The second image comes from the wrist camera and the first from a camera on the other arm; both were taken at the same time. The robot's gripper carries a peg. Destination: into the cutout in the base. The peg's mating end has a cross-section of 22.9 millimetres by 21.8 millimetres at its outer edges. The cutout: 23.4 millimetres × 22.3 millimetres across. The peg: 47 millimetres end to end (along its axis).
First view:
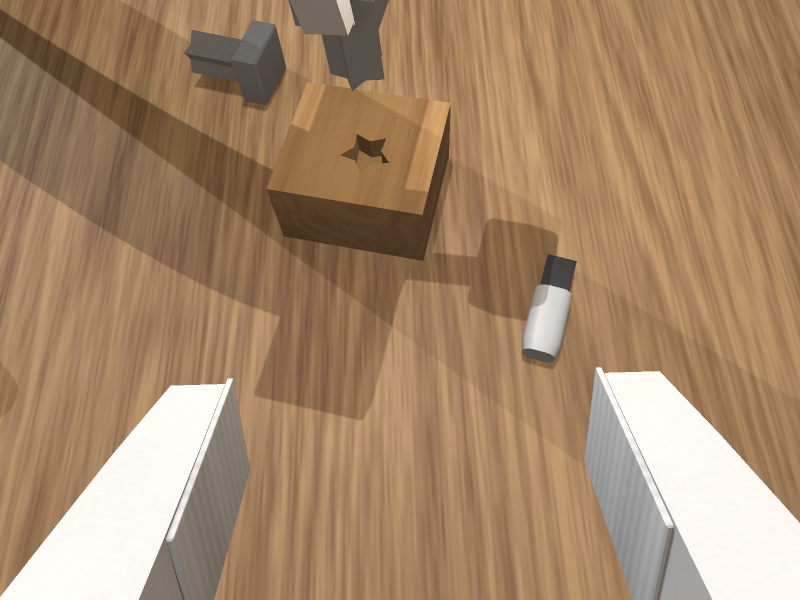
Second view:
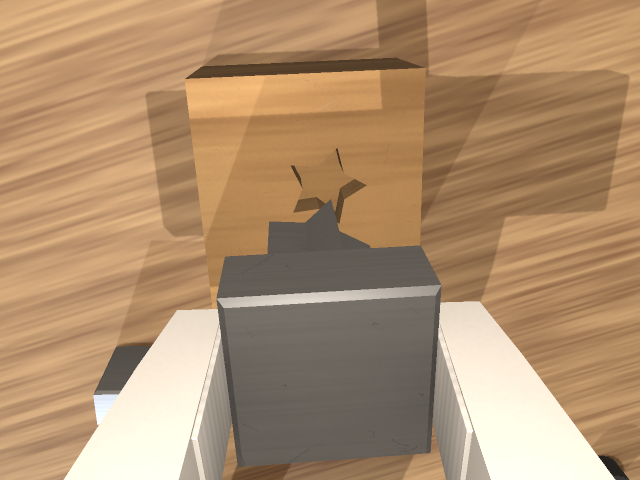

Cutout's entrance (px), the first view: [366, 152]
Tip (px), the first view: [359, 70]
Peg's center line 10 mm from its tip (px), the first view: [356, 50]
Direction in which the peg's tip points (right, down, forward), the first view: [0.08, 0.47, 0.88]
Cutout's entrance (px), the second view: [325, 187]
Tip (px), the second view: [315, 248]
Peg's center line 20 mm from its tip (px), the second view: [321, 294]
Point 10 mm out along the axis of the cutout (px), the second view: [328, 197]
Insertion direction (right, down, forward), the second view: [-0.08, -0.37, 0.93]
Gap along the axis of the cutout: 45 mm
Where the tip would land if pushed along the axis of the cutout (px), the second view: [304, 190]
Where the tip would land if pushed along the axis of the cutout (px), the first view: [368, 142]
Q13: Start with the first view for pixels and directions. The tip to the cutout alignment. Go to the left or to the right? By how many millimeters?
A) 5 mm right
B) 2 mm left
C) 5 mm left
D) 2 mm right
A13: B
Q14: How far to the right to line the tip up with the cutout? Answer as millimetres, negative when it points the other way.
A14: -2
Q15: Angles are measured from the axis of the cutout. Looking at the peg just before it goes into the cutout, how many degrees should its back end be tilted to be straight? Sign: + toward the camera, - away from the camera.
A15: +2°
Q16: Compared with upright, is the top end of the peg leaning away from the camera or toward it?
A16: away
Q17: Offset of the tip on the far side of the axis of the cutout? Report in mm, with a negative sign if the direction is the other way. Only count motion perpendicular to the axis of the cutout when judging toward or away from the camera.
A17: 6
